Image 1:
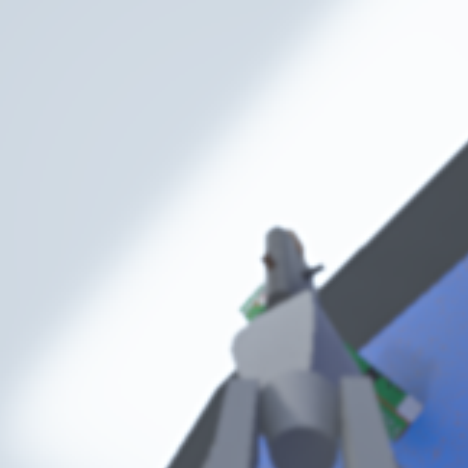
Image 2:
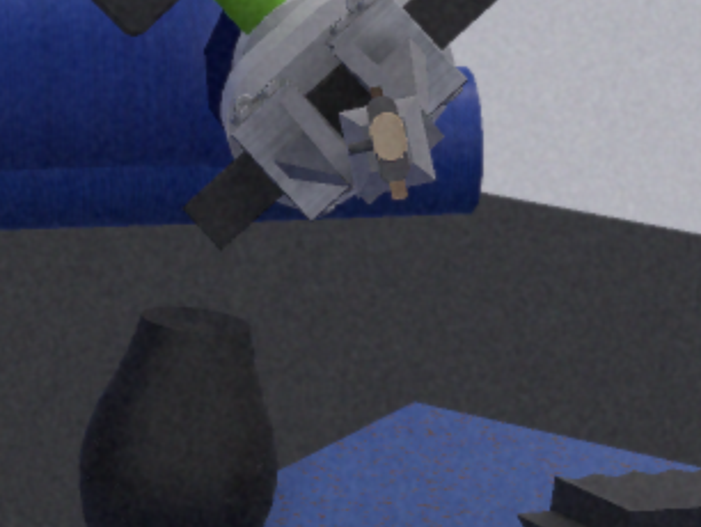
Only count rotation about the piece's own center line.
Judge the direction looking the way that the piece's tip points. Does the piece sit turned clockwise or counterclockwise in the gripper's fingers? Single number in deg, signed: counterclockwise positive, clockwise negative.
30
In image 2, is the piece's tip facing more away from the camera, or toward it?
Toward
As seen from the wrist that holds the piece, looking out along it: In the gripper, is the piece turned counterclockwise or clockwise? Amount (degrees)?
Counterclockwise, 30°
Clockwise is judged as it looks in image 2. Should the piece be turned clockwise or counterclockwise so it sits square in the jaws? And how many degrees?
Counterclockwise, 30°
